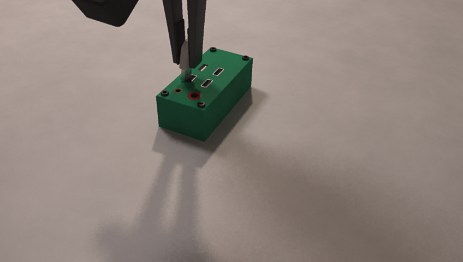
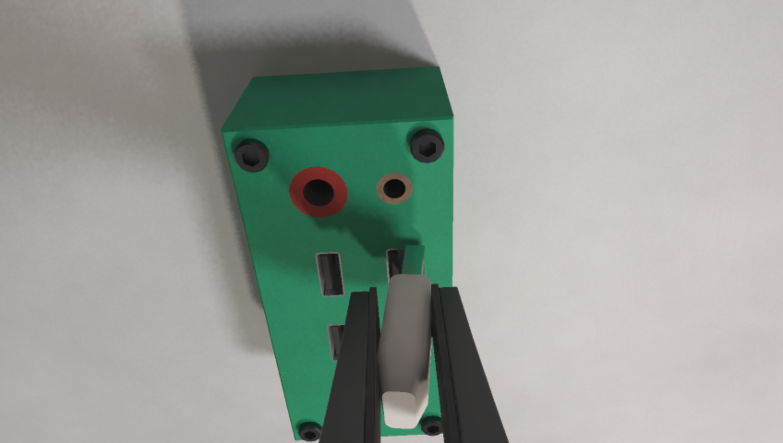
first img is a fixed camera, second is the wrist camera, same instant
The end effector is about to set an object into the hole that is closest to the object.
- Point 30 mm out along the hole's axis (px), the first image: [189, 48]
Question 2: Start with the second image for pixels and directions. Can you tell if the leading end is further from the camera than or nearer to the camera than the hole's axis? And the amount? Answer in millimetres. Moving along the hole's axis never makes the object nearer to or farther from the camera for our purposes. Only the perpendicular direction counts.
2.3 mm nearer
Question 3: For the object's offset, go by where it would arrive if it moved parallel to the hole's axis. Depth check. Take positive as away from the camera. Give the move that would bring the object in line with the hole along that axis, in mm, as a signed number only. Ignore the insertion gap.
+2.3
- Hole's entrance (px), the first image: [190, 78]
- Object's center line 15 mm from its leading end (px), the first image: [187, 63]
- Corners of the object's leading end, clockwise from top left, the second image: [405, 244], [425, 244], [426, 284], [407, 283]
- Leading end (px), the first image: [185, 77]
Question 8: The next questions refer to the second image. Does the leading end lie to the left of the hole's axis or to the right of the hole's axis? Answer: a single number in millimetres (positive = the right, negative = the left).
+3.9
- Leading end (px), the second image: [415, 264]
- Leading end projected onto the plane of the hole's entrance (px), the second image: [415, 262]
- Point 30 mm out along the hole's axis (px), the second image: [403, 370]
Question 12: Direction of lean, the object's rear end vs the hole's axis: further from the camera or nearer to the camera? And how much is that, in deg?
4° further
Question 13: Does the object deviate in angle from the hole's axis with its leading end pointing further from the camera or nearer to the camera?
Nearer
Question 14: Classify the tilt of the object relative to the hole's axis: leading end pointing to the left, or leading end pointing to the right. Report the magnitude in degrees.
7° right
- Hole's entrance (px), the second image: [399, 271]
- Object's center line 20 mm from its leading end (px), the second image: [408, 330]
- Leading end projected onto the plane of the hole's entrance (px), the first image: [185, 78]
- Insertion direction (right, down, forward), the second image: [-0.02, -0.54, 0.84]
